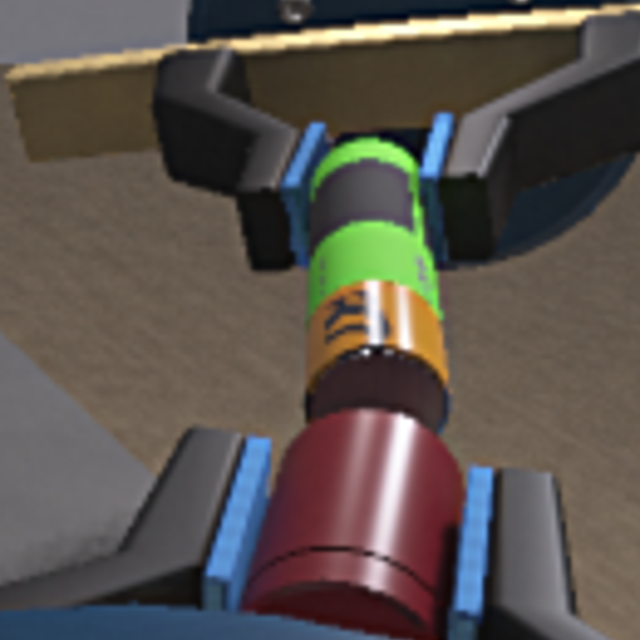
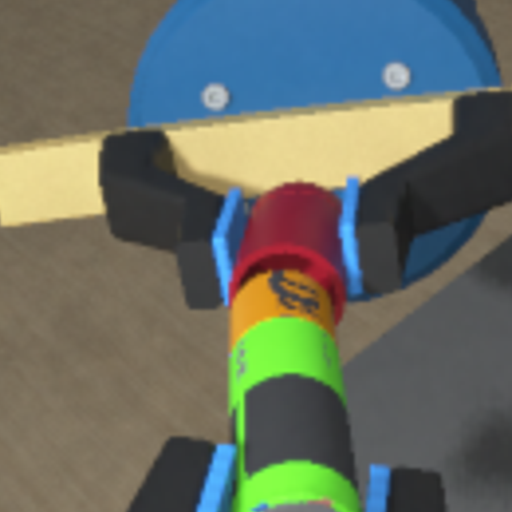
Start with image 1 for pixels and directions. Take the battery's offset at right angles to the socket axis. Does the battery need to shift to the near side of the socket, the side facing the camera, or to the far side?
far
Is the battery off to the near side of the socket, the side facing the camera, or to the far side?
near
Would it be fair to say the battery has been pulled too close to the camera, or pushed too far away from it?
pulled
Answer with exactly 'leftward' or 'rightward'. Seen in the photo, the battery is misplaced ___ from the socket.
leftward
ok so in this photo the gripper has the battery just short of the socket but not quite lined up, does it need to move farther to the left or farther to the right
farther to the right
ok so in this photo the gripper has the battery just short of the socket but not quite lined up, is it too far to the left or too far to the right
too far to the left
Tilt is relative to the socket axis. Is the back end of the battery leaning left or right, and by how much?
Left, 8°
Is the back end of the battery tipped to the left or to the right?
left
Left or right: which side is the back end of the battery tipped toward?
Left
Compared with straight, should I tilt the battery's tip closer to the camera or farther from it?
Farther from the camera.
